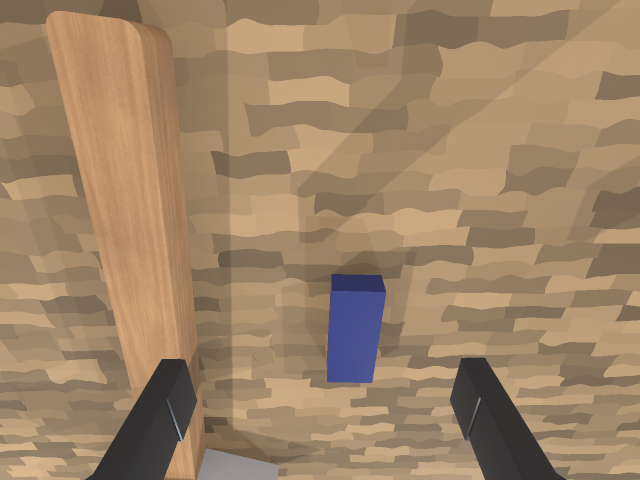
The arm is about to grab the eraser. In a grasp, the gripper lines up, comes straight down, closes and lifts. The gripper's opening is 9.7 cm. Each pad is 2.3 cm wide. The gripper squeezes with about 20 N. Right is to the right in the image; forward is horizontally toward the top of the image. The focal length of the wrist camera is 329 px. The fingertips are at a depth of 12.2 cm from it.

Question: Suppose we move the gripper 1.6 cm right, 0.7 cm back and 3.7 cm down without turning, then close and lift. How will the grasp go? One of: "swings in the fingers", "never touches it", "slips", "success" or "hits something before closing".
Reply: success
